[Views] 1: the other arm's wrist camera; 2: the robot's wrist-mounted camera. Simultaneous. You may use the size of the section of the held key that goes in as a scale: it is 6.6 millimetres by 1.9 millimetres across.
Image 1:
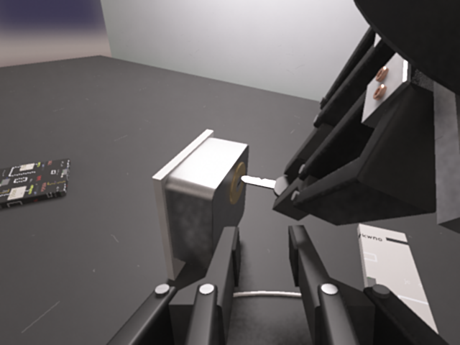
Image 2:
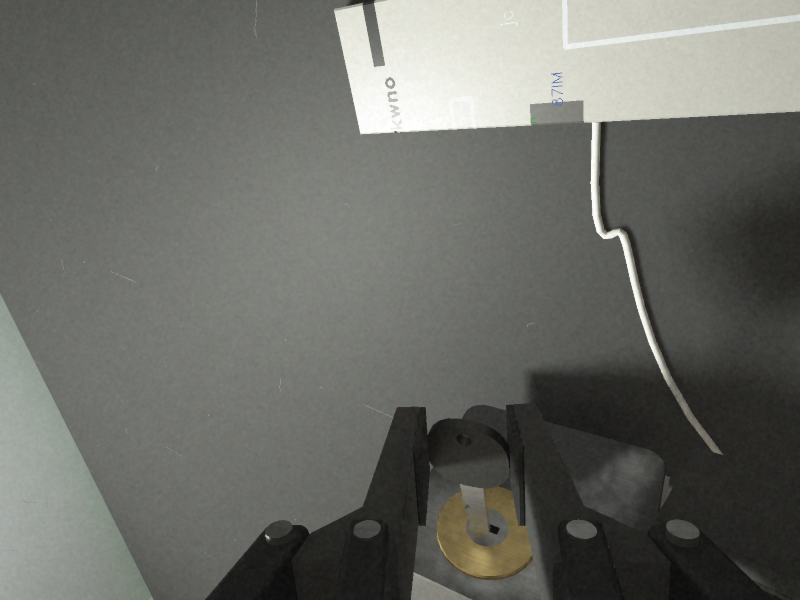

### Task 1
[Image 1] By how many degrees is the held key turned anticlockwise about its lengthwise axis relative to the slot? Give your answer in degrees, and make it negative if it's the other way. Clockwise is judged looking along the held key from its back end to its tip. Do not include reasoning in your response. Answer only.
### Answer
8

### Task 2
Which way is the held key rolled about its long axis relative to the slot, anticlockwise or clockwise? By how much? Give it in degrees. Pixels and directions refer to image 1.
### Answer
8° anticlockwise

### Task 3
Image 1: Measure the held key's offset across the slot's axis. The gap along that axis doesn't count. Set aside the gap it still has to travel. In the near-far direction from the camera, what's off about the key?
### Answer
It's too near the camera.

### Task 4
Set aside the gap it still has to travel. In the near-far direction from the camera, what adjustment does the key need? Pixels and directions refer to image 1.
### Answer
Move it farther from the camera.

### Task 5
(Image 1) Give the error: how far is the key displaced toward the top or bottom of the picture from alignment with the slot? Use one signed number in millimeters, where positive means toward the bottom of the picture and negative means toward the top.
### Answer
-3.9 mm

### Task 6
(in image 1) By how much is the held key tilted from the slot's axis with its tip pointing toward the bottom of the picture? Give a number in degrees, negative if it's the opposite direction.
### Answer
1

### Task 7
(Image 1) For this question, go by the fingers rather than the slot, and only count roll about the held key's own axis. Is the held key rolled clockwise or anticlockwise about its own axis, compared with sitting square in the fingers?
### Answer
clockwise

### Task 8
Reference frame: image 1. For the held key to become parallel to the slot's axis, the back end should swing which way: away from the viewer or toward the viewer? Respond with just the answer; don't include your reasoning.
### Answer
toward

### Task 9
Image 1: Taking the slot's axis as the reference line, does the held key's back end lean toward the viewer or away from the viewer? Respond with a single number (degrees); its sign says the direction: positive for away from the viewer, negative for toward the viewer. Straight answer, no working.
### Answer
2
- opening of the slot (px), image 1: [238, 183]
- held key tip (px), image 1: [242, 178]
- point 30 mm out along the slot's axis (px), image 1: [280, 193]
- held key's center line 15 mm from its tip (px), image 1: [262, 182]
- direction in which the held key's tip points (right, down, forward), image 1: [-0.95, -0.19, 0.25]
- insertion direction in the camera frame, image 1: [-0.94, -0.21, 0.28]
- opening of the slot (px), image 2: [487, 527]
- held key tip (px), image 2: [479, 534]
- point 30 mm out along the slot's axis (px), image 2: [482, 459]
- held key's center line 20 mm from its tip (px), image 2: [472, 489]
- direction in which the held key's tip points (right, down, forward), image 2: [0.17, 0.85, 0.51]
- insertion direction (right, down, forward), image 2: [0.13, 0.84, 0.53]
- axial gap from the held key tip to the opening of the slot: 1.9 mm
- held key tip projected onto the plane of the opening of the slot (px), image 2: [479, 538]
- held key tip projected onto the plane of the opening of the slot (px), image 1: [239, 178]
